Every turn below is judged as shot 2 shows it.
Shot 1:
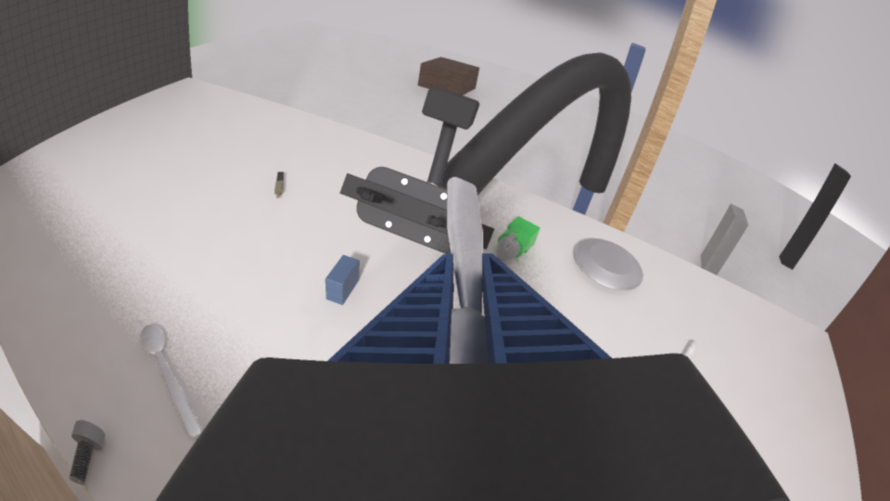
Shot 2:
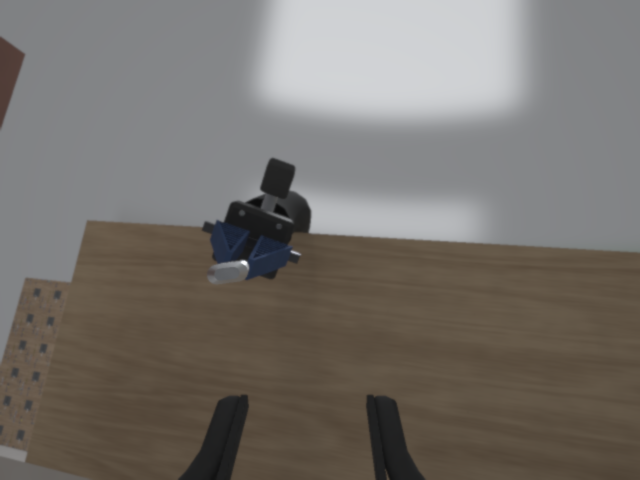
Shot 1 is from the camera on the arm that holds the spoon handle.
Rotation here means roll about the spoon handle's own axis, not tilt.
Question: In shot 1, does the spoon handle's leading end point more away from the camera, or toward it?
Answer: Away

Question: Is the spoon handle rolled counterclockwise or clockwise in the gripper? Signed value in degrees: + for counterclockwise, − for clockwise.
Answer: 26.4
